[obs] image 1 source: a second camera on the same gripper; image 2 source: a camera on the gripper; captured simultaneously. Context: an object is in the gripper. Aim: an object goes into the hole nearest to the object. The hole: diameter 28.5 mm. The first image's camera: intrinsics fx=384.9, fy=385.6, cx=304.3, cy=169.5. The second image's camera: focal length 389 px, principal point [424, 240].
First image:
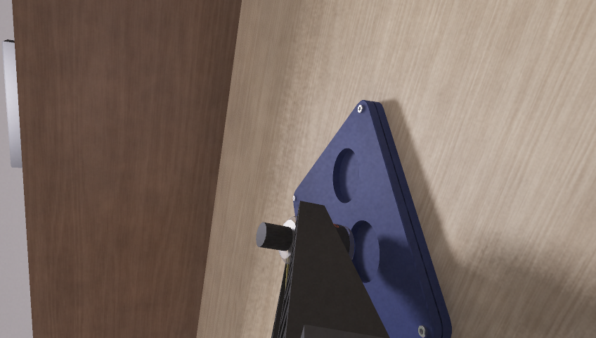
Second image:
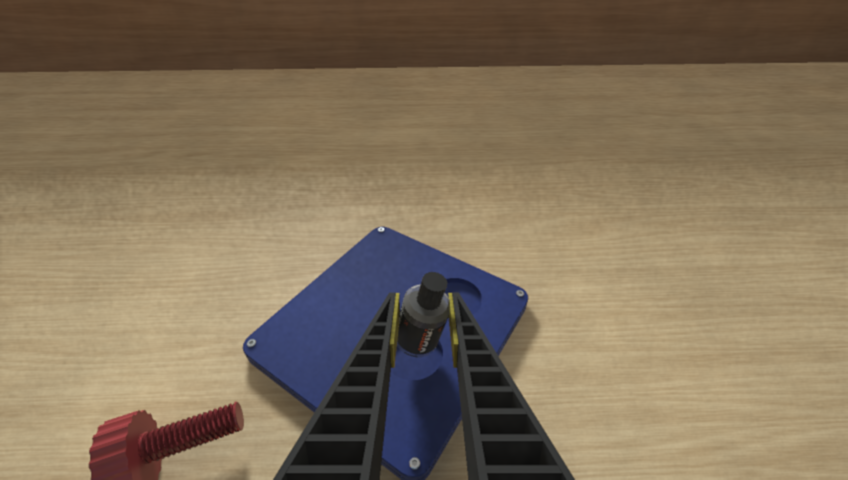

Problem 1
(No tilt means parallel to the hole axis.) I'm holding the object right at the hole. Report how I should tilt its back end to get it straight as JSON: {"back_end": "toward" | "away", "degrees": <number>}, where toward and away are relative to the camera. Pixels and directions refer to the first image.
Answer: {"back_end": "away", "degrees": 7.3}
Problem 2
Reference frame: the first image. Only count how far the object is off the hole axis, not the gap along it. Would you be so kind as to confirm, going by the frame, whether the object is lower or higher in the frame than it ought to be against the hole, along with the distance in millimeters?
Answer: Higher, 1.3 mm
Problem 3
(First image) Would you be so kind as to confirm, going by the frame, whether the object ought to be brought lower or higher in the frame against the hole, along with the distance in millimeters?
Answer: Lower, 1.3 mm
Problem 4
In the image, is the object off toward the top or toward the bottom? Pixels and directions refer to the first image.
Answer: Top
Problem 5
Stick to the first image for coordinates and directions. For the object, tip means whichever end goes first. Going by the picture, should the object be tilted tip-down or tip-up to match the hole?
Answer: tip-up
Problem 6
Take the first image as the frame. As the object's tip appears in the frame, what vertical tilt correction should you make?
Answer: Tip tilted up
